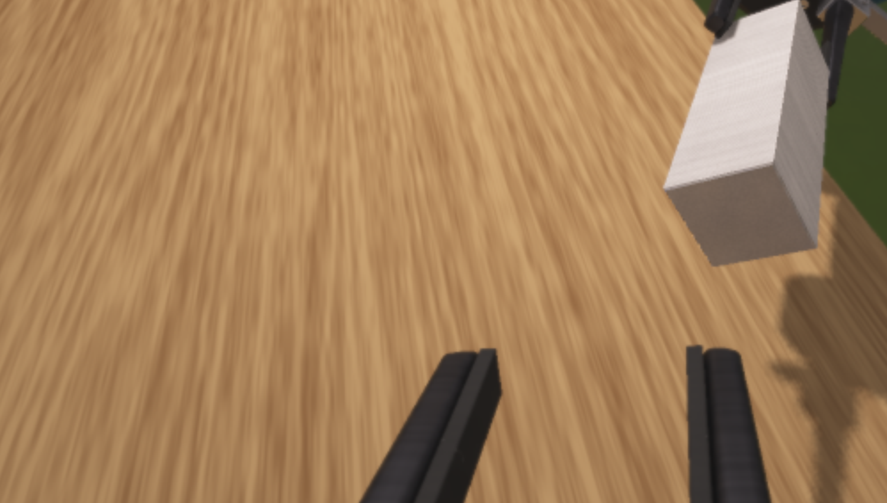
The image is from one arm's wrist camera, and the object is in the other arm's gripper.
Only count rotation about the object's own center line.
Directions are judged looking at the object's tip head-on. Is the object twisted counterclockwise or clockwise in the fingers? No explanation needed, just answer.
Clockwise
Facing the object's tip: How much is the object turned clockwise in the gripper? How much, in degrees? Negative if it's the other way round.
29
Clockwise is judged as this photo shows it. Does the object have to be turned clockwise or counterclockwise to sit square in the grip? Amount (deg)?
Counterclockwise, 29°
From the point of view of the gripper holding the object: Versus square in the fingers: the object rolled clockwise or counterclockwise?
Counterclockwise
